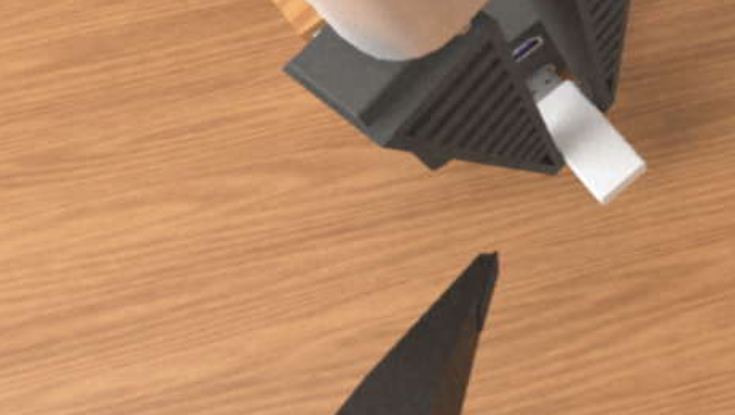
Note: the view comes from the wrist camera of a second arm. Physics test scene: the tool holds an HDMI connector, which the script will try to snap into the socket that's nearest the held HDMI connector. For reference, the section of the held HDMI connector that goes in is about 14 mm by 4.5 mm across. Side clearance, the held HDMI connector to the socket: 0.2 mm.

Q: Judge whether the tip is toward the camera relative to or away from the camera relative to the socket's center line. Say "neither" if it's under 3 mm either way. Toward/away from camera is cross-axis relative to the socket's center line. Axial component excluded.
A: neither
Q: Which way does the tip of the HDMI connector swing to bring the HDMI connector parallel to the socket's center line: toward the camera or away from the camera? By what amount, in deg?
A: Away, 0.2°
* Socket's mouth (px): (533, 80)
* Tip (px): (534, 81)
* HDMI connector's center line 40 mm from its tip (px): (608, 166)
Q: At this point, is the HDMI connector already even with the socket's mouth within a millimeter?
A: Yes
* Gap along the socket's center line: 0.2 mm
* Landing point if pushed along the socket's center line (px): (533, 80)
